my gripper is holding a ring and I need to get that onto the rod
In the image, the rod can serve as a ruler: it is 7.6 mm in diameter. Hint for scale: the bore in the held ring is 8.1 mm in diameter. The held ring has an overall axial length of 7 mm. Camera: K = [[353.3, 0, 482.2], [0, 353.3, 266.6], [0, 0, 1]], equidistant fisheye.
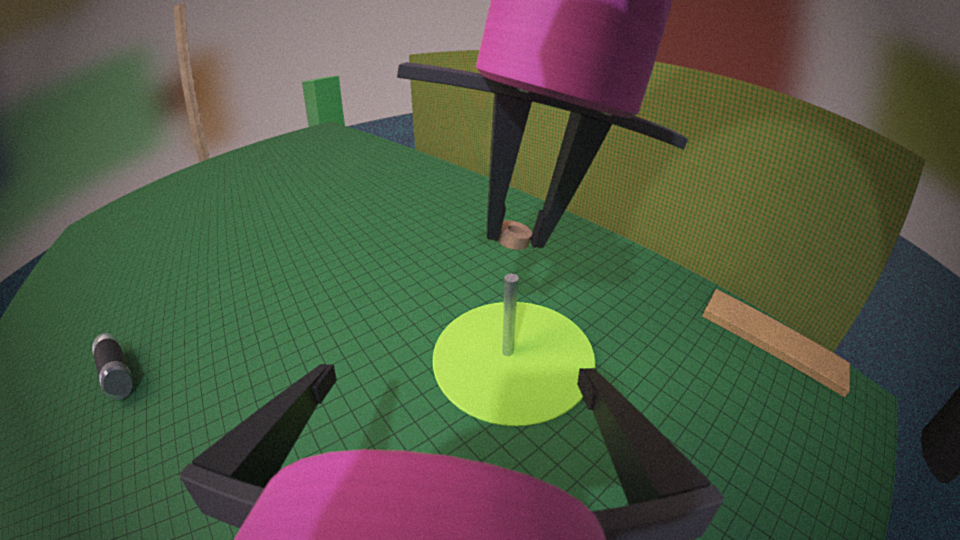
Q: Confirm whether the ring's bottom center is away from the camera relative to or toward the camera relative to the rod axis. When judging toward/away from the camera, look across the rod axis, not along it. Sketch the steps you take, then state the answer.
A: Bottom at [512, 240], rod at [511, 277]
Gap along the axis ≈ 19.7 mm
Pushed straight on, it lands at [510, 271]
Its miss has a component of 6.3 px away from the camera
Scale that way ≈ 1.07 px/mm
Offset = 6.3 / 1.07 = 5.9 mm
Answer: Away
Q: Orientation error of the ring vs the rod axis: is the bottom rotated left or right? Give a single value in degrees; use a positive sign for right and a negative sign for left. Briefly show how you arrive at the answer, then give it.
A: Bottom at [512, 240]
10 mm back along its center line: [516, 224]
If it were straight, that would be at [512, 223]
The difference has a component of 4.2 px right
At about 1.97 px/mm, that's 4.2 / 1.97 = 2.1 mm
Its tail end leans asin(2.1 / 10) = 12° that way, so its bottom points left
Answer: -12
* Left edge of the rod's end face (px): [504, 277]
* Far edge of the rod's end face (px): [511, 273]
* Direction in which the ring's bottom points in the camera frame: [-0.20, 0.80, 0.57]
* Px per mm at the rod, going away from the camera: 1.1
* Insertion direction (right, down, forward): [0.01, 0.82, 0.57]
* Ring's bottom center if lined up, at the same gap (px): [512, 246]
